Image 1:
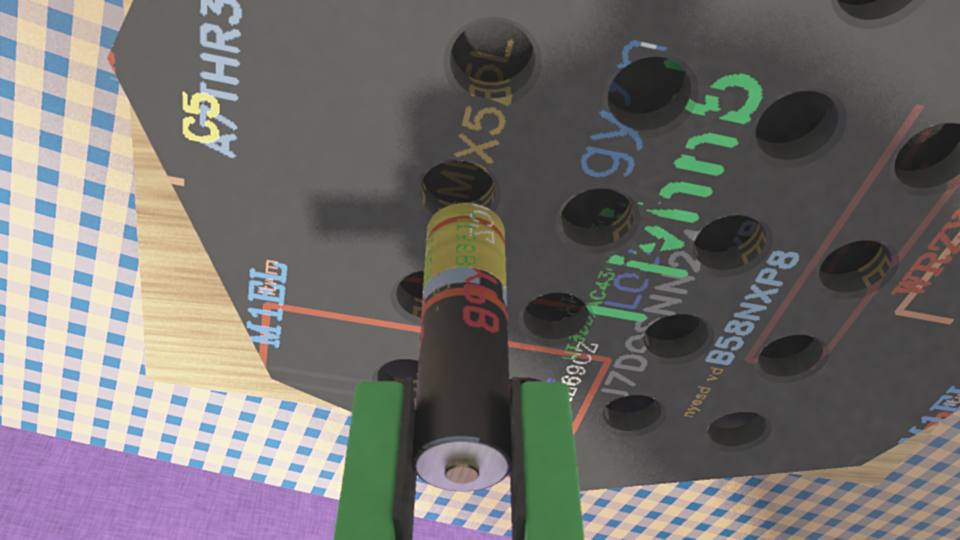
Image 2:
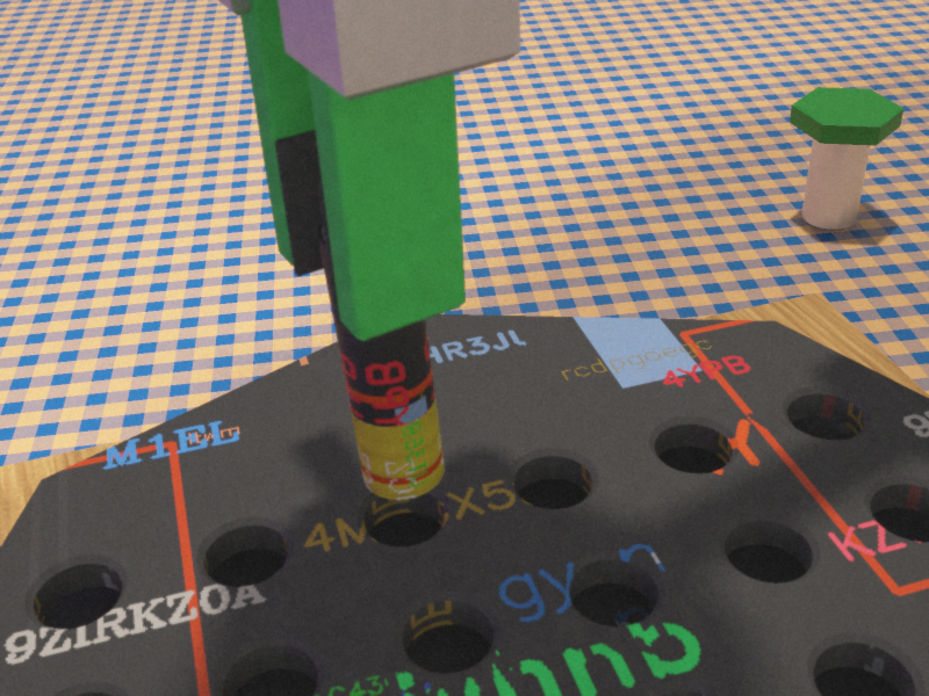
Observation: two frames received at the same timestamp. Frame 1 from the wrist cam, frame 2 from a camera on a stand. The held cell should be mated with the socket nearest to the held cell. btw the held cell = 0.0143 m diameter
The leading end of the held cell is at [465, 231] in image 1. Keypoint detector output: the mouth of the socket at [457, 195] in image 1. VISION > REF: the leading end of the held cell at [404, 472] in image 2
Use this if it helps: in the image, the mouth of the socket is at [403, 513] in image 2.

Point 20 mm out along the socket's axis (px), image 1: [455, 262]
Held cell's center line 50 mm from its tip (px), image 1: [462, 467]
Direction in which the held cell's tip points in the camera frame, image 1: [0.00, -0.70, 0.71]
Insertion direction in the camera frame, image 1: [0.00, -0.67, 0.74]
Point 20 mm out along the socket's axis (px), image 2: [395, 428]
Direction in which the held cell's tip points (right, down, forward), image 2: [0.08, 0.80, 0.60]
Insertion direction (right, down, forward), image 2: [0.04, 0.82, 0.58]
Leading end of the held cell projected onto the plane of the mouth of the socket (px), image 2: [408, 518]
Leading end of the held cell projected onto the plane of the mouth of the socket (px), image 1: [466, 195]
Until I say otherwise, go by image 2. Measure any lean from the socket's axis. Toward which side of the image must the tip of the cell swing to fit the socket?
Left
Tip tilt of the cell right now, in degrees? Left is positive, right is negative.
-2.5°
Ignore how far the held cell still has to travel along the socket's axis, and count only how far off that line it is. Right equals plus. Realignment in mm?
-1 mm
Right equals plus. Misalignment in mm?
1 mm
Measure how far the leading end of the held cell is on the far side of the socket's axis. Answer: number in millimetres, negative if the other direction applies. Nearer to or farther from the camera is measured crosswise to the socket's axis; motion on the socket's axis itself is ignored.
-2
